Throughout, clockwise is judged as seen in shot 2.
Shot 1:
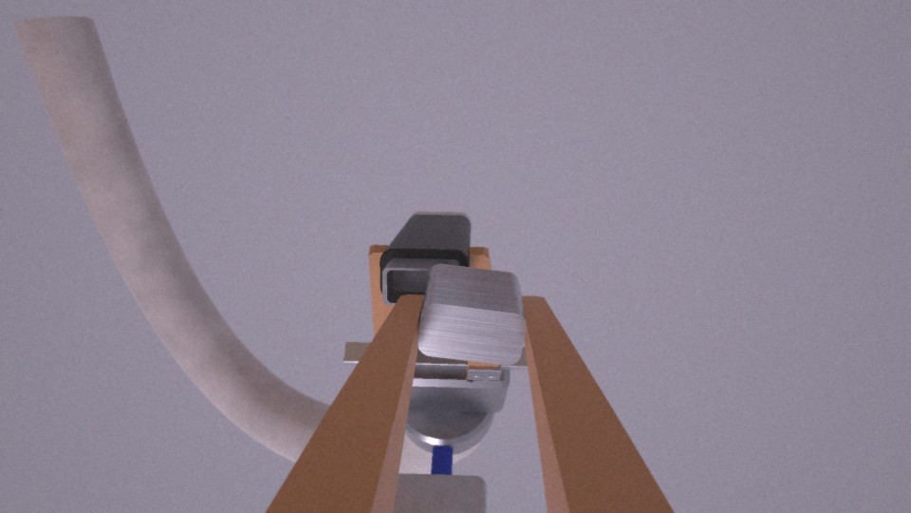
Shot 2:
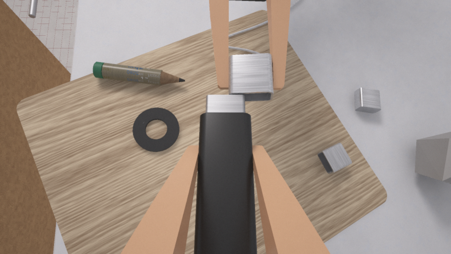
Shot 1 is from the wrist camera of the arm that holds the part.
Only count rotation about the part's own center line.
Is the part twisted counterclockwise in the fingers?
yes

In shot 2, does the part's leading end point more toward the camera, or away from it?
toward

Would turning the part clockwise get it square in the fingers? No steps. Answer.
yes
